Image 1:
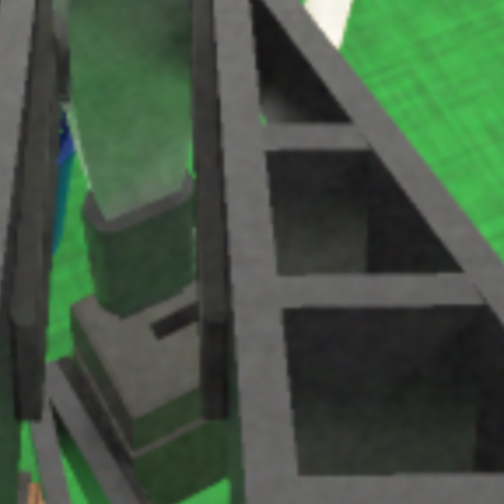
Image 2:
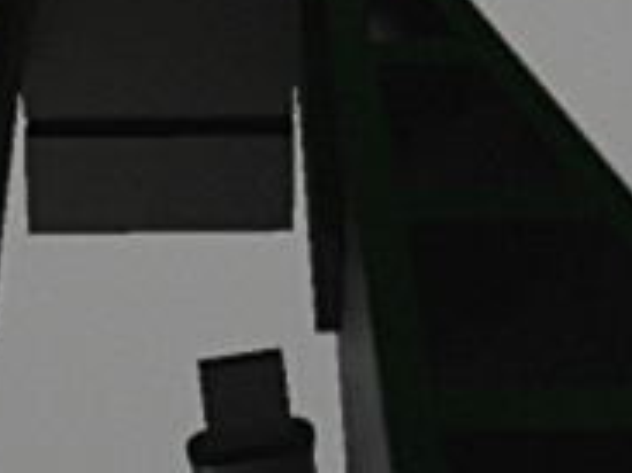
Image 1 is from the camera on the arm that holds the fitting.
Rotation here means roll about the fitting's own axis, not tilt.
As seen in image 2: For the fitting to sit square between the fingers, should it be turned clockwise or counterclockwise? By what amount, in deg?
counterclockwise, 23 degrees
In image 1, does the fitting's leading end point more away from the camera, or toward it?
away
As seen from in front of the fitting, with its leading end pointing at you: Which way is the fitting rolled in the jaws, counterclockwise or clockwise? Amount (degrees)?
clockwise, 23 degrees
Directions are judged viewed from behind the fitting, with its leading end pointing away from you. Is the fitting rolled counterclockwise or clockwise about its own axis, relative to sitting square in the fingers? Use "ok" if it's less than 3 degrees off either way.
counterclockwise
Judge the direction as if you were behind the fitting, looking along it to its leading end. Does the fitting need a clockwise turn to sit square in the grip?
yes
